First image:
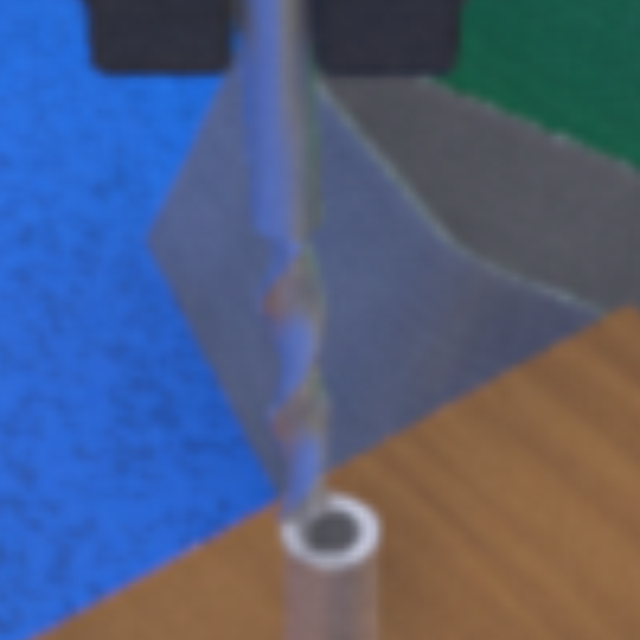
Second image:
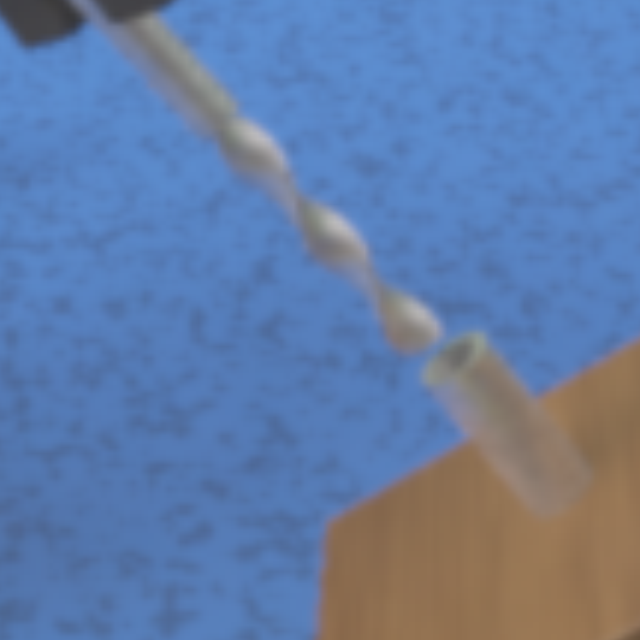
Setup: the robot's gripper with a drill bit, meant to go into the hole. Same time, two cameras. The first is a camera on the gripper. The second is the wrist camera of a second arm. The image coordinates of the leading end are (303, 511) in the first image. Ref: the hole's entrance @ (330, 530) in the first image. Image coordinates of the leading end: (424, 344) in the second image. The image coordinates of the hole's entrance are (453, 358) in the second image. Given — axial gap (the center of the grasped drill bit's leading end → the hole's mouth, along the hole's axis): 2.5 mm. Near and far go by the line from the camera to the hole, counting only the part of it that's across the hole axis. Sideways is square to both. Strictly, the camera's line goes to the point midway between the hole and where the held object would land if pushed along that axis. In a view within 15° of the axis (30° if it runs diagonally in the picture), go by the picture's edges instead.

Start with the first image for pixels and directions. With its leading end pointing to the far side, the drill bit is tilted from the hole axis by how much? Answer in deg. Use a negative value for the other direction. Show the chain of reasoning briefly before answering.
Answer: Leading end at (303, 511)
30 mm back along its center line: (287, 225)
If it were straight, that would be at (298, 213)
The difference has a component of 11.3 px to the near side
At about 9.09 px/mm, that's 11.3 / 9.09 = 1.2 mm
Its back end leans asin(1.2 / 30) = 2° that way, so its leading end points to the far side
So: +2
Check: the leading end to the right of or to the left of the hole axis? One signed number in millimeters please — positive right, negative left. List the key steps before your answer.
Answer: Leading end at (303, 511), hole at (330, 530)
Gap along the axis ≈ 2.5 mm
Pushed straight in, it lands at (304, 533)
Its miss has a component of 26.0 px left
Scale that way ≈ 12.53 px/mm
Offset = 26.0 / 12.53 = 2.1 mm
So: -2.1
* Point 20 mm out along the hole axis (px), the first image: (329, 344)
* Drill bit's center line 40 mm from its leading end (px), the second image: (151, 47)
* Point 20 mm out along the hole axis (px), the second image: (331, 209)
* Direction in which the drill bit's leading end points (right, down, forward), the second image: [0.60, 0.67, 0.44]
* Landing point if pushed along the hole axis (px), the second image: (438, 361)
